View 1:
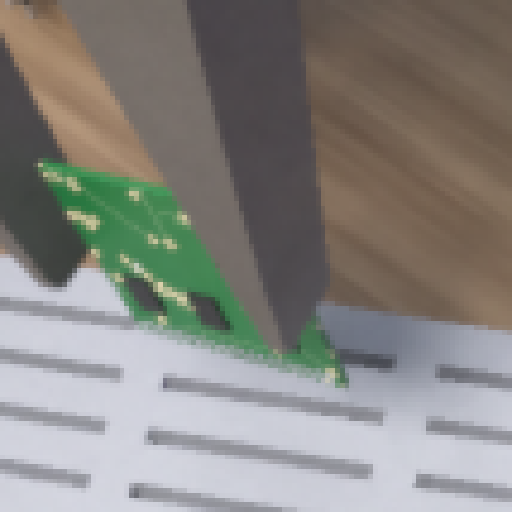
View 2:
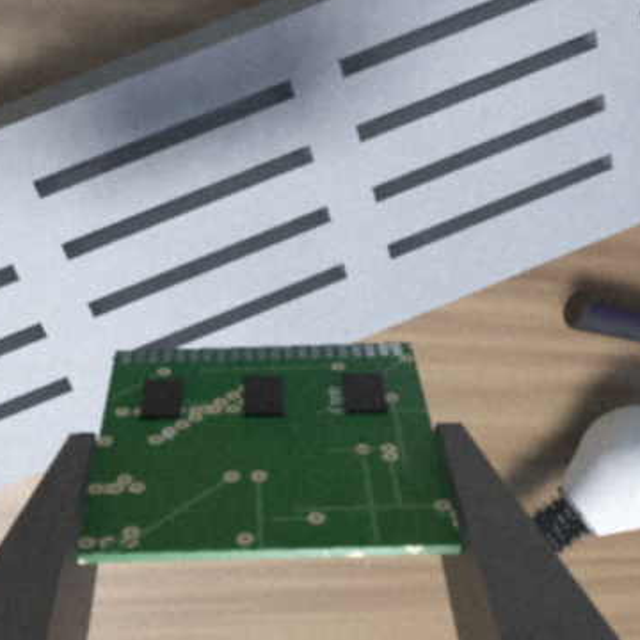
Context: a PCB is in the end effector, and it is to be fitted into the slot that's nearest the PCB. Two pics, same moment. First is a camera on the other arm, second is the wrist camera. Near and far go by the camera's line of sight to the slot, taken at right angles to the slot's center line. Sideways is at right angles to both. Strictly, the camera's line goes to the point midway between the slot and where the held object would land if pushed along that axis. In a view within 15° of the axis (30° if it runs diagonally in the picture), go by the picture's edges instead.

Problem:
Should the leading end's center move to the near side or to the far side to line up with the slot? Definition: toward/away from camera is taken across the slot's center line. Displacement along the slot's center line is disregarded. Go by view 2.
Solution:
far side

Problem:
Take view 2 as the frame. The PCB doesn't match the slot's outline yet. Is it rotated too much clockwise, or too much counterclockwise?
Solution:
It's rotated too much clockwise.

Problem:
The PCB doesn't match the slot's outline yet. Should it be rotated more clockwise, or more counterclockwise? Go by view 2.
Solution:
It should be rotated more counterclockwise.

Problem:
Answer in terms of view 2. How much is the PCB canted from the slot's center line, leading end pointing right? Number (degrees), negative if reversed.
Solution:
+14

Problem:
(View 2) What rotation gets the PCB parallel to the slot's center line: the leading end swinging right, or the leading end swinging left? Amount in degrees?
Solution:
left, 14 degrees
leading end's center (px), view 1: (241, 355)
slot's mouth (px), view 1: (257, 453)
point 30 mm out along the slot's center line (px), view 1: (241, 380)
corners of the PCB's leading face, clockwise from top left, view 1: (147, 324), (348, 382), (344, 389), (143, 331)
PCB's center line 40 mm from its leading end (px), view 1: (158, 208)
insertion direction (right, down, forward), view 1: [-0.02, 0.47, 0.88]
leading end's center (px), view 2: (262, 350)
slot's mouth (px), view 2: (210, 261)
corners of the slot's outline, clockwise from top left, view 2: (86, 303), (327, 205), (331, 221), (93, 318)
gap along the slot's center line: 3.55 cm
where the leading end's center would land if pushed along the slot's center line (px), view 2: (208, 252)
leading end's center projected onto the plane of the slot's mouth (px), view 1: (260, 445)
